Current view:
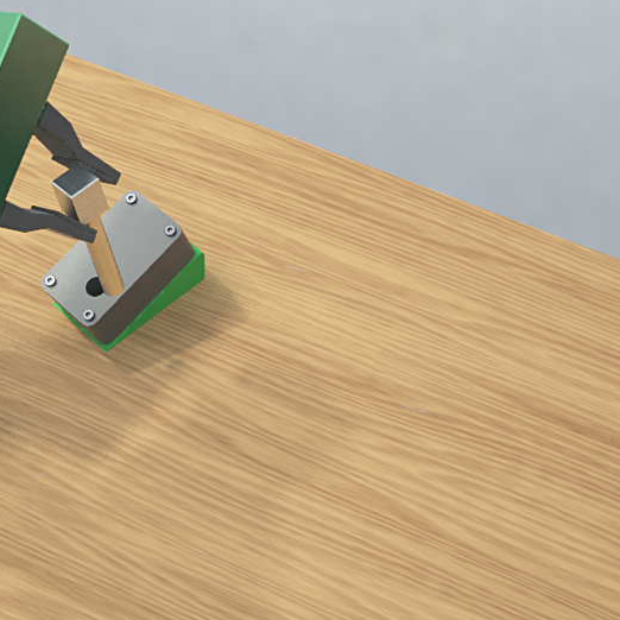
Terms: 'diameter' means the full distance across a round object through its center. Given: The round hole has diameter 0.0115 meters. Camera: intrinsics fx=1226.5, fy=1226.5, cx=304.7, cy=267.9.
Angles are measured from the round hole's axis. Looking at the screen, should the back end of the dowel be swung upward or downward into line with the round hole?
downward

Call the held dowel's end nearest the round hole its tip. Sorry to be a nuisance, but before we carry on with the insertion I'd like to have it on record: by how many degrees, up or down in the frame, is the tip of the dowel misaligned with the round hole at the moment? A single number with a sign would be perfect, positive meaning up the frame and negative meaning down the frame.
-16°

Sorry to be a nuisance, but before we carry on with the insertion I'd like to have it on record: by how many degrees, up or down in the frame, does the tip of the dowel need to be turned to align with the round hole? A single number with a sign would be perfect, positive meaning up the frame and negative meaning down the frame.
+16°

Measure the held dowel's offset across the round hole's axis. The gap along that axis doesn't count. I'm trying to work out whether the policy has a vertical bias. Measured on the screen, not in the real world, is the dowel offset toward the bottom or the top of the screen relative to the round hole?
Bottom

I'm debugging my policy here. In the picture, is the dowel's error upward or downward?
Downward

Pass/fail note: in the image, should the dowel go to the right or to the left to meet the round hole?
To the left

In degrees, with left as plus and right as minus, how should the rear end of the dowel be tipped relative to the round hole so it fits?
+3°

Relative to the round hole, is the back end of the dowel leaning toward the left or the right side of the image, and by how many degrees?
Toward the right side, 3 degrees

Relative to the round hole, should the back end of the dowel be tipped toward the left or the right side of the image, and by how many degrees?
Toward the left side, 3 degrees
